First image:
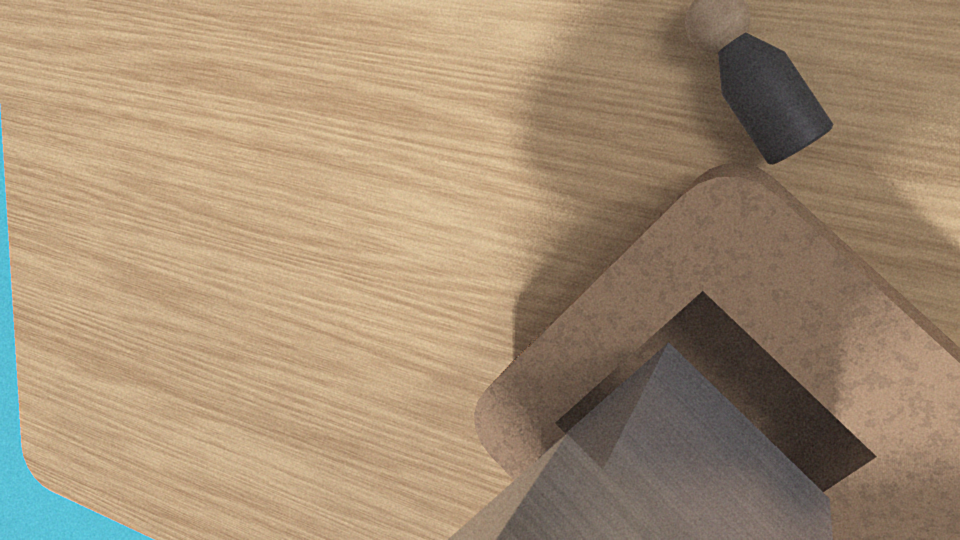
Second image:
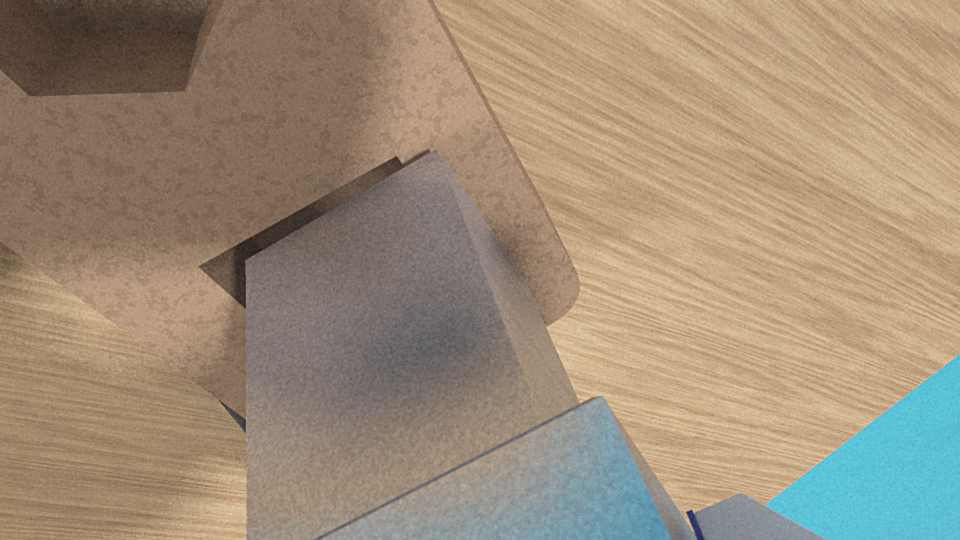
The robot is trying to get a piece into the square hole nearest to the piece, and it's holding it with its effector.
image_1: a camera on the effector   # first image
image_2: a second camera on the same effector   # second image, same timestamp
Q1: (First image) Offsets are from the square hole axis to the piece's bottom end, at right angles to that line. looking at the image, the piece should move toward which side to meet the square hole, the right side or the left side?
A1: the right side
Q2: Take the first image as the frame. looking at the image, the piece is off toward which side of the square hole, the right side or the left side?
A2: the left side
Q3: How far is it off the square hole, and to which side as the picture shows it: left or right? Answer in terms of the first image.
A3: 3.8 mm to the left
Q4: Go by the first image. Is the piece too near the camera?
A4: No
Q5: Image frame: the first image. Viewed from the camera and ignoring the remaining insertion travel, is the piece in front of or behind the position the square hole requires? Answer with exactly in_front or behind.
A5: behind
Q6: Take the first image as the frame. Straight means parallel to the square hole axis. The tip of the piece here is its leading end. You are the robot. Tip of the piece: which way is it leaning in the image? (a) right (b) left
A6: a
